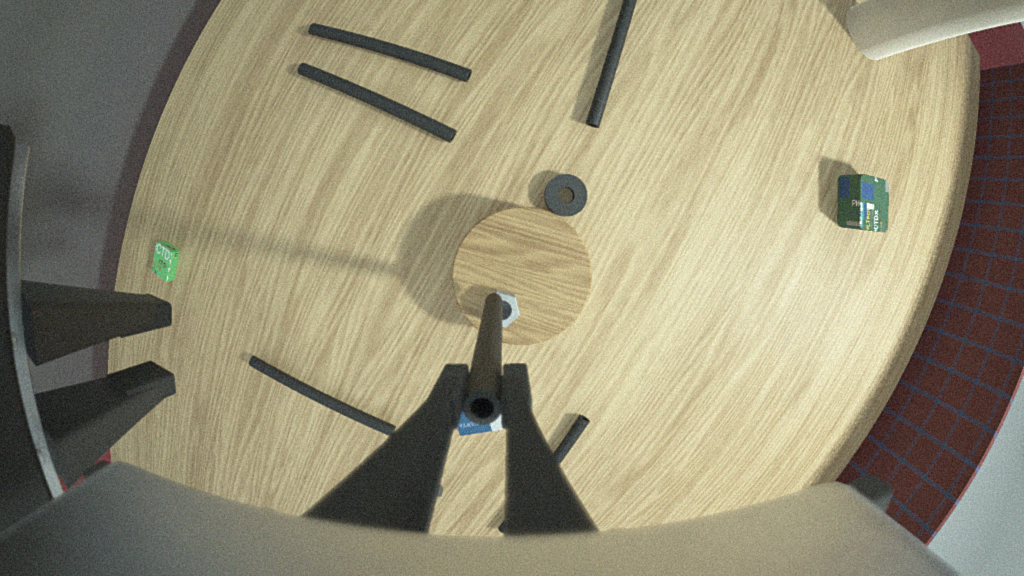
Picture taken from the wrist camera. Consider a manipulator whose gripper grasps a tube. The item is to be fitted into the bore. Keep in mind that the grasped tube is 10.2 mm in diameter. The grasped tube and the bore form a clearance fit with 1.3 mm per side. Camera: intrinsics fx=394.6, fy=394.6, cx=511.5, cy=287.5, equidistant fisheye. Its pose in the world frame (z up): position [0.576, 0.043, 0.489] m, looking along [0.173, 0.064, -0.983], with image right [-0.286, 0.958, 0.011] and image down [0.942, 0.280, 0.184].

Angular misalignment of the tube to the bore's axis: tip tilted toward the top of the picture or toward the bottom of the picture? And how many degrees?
1 degree down
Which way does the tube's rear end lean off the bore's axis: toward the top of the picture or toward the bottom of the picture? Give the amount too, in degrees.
1 degree up
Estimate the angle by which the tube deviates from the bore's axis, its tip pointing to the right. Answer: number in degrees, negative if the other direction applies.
-1
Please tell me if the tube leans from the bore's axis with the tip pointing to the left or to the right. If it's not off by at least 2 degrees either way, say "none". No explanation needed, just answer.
none
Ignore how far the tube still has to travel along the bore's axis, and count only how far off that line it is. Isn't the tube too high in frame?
Yes
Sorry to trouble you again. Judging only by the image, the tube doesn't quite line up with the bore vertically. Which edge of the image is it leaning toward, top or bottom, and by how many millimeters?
Top, 7.0 mm
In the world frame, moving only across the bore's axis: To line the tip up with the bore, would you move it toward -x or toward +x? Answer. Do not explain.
+x
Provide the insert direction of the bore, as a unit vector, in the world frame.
[0.00, 0.00, -1.00]
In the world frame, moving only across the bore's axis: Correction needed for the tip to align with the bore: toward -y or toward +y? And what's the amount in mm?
6.3 mm +y
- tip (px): (493, 301)
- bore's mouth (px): (501, 310)
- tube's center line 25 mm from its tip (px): (492, 310)
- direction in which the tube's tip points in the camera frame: [-0.02, -0.16, 0.99]
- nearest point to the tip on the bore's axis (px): (501, 312)
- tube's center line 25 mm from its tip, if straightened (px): (492, 311)
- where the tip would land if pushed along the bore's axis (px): (494, 299)
